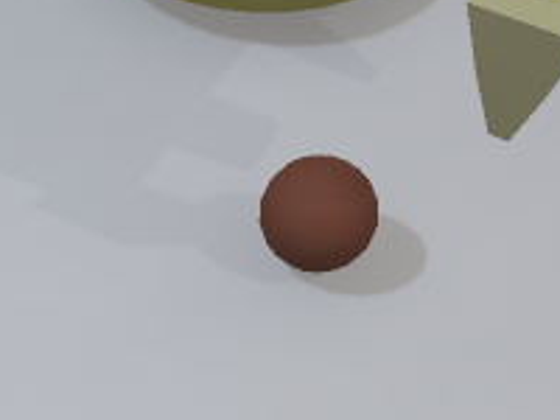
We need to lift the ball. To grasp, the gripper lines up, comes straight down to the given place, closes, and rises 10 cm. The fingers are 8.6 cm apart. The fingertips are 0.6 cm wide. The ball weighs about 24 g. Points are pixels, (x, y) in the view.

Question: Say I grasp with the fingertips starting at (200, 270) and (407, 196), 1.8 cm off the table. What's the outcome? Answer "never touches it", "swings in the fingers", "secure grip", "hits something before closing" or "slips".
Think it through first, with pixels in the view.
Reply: Way in: clear.
The fingers overlap it by 2.4 cm from their tips.
Width at the pads: 4.2 cm
Once gripped, the pads press on it head-on.
Weight: about 24 g
Center of mass: (318, 213), 0.4 cm horizontally from the middle of where it's gripped
The pads can hold that.
Answer: secure grip
